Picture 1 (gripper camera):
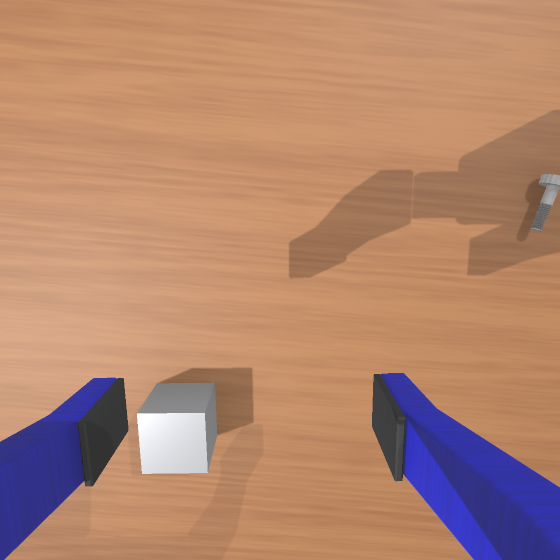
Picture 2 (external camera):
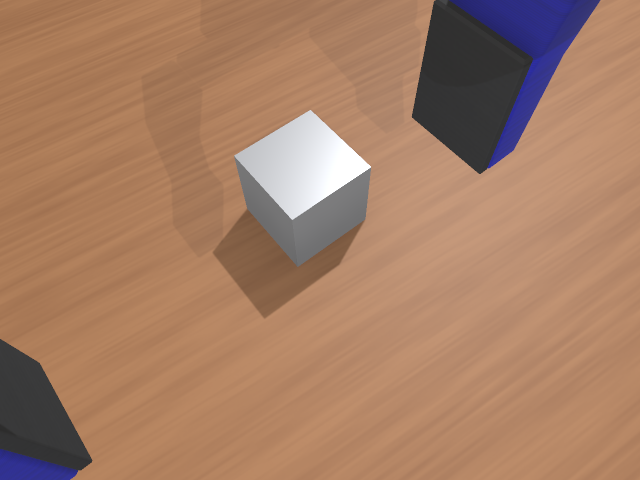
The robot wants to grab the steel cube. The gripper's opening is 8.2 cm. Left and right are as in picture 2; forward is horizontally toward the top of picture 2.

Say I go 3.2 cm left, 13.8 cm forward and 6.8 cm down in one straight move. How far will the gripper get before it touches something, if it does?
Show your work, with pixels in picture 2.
Path of the gripper's tip: (279, 260) to (227, 43)
Height above the table: 10.2 cm to 3.4 cm
Nothing is in the way.
Answer: All the way
